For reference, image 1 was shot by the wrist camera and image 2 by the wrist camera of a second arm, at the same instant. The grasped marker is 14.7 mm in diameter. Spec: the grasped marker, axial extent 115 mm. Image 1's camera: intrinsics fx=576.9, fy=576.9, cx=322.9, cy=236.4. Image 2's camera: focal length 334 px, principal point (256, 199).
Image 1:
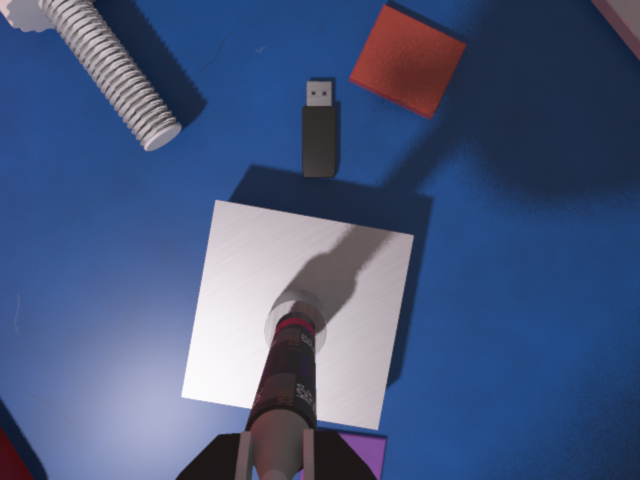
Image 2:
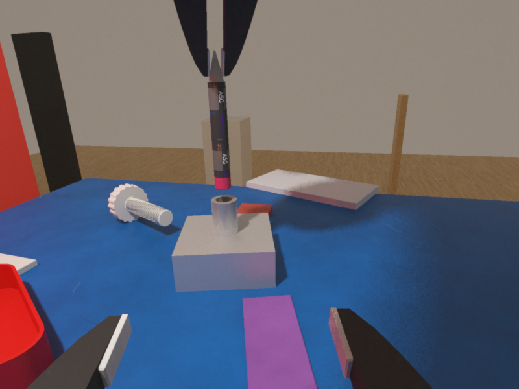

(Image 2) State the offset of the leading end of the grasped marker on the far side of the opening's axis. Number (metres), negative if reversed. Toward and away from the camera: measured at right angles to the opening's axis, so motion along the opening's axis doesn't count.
+0.0001
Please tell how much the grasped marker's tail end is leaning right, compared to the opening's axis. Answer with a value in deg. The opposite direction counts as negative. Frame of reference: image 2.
-0.1
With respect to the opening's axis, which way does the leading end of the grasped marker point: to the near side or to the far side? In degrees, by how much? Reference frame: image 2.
Far side, 0.4°
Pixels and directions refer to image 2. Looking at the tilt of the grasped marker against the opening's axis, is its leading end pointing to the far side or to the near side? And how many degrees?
Far side, 0.4°
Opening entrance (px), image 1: (295, 331)
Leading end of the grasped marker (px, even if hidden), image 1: (294, 337)
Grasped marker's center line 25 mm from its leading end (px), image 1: (292, 355)
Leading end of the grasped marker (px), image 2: (223, 187)
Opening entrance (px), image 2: (223, 199)
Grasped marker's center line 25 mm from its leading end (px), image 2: (221, 160)
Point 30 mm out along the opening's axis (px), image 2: (221, 167)
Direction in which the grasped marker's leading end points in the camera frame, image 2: [0.03, 0.94, 0.35]
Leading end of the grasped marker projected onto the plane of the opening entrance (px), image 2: (223, 199)
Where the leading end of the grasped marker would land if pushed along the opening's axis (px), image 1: (295, 331)
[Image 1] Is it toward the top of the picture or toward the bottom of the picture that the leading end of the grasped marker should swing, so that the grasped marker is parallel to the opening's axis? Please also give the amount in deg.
Down, 0.4°
